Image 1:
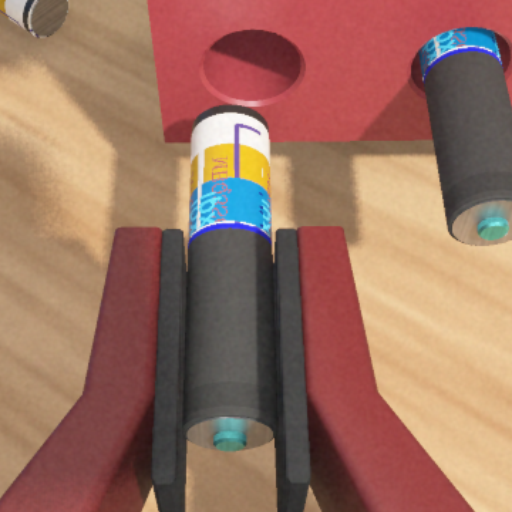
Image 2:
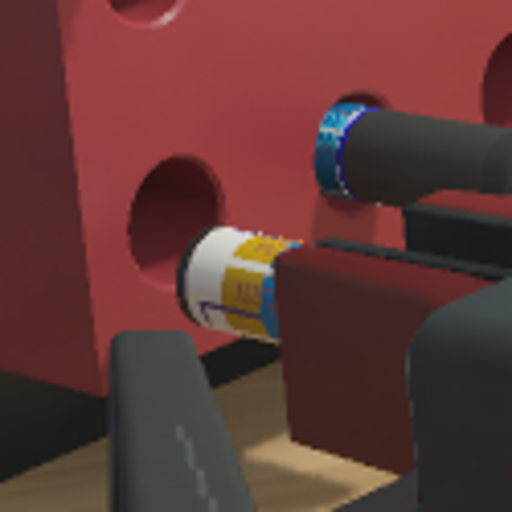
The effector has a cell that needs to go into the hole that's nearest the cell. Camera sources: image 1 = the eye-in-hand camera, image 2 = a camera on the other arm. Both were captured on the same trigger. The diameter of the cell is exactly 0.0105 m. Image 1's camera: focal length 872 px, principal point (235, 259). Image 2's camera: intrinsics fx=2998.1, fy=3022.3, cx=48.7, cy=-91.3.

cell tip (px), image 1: (230, 128)
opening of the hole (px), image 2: (177, 222)
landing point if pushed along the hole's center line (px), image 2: (160, 264)
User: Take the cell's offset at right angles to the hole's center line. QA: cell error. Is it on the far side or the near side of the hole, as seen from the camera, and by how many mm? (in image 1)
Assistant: Far side, 3.7 mm
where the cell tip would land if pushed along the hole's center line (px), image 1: (230, 89)
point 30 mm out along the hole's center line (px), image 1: (255, 252)
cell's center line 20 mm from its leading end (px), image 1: (230, 251)
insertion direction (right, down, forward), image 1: [0.00, -0.84, 0.54]
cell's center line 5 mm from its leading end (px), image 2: (243, 283)
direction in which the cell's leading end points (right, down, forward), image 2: [-0.66, -0.07, 0.75]
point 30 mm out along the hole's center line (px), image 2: (388, 266)
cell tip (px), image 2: (209, 275)
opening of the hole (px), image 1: (252, 70)
